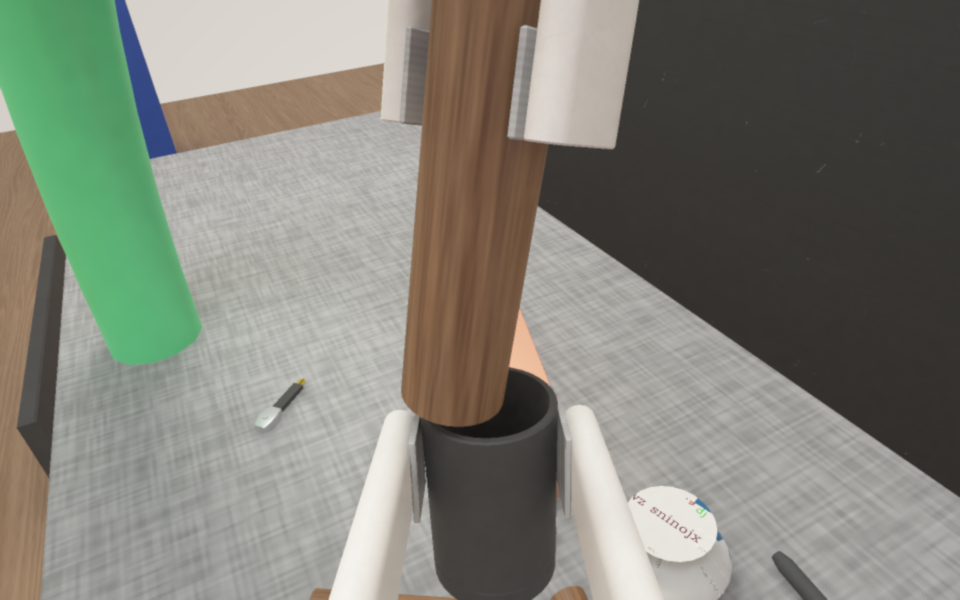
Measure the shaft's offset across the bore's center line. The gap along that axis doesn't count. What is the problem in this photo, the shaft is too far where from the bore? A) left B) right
A
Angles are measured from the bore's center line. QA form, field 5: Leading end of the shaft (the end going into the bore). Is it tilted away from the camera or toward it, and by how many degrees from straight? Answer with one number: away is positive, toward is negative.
4°
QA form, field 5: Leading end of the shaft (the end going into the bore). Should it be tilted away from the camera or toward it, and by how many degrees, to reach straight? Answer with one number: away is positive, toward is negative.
-4°
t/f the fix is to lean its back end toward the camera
false
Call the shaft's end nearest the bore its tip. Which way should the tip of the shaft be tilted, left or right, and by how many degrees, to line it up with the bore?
Right, 9 degrees
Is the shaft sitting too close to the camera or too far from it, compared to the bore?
Too close
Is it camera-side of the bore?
Yes.
